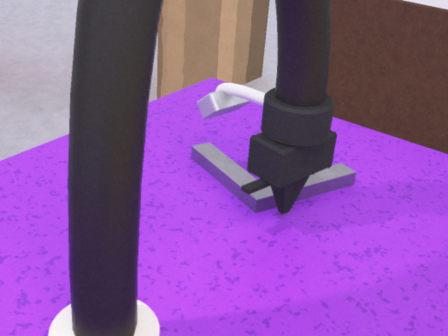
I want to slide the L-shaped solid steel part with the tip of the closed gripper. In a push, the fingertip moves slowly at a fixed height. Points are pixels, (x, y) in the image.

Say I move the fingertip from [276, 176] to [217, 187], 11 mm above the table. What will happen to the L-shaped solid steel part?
It slides along with almost no turn.

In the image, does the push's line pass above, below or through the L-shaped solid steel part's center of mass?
Through it

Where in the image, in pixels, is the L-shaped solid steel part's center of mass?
[266, 179]

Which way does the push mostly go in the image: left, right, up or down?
left
